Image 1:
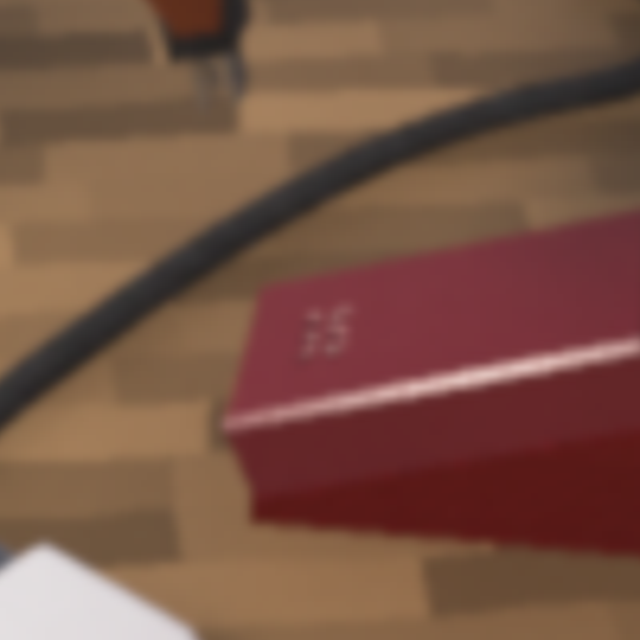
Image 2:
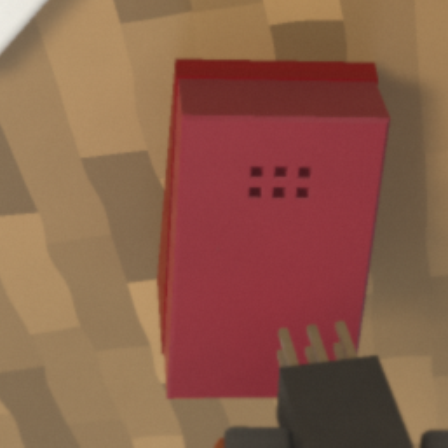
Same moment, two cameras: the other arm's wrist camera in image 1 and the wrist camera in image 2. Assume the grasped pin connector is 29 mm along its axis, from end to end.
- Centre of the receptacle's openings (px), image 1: (322, 336)
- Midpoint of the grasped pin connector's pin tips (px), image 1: (225, 98)
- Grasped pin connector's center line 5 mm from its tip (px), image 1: (216, 57)
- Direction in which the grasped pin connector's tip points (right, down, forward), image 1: [0.21, 0.83, 0.52]
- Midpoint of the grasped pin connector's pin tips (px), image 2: (310, 338)
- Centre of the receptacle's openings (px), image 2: (280, 183)
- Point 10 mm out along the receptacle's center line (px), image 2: (289, 222)
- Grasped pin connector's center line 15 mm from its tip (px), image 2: (344, 438)
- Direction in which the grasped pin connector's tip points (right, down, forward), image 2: [-0.18, -0.51, 0.84]
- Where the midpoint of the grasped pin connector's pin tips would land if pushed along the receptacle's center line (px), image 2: (275, 181)
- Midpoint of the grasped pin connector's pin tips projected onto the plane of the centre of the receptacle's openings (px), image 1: (320, 339)
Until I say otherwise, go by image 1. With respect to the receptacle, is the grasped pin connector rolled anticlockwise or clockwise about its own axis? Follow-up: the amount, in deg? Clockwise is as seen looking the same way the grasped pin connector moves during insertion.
Anticlockwise, 3 degrees
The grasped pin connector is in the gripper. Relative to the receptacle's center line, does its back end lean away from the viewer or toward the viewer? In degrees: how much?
Away, 4 degrees
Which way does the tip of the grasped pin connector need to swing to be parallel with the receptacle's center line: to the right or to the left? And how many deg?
Right, 7 degrees
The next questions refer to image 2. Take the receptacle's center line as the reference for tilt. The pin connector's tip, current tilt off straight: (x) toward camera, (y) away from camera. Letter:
x
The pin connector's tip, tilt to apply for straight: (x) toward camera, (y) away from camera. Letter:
y
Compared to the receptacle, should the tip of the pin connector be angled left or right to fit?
Right.
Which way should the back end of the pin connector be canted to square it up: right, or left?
It should be canted left.
